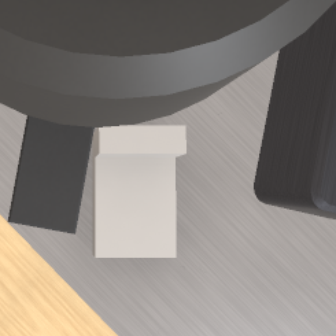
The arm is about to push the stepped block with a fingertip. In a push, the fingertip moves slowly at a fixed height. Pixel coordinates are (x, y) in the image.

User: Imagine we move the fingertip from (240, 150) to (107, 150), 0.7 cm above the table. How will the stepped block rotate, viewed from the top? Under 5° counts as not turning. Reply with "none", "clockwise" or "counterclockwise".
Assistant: counterclockwise
